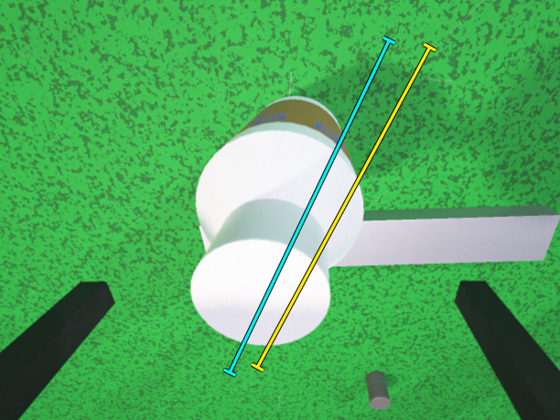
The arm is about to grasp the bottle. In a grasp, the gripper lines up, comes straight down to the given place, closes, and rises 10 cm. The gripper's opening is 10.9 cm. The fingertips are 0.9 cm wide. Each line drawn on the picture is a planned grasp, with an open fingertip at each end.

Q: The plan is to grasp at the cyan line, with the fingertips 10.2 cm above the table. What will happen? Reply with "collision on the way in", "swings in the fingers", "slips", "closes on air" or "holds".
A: holds
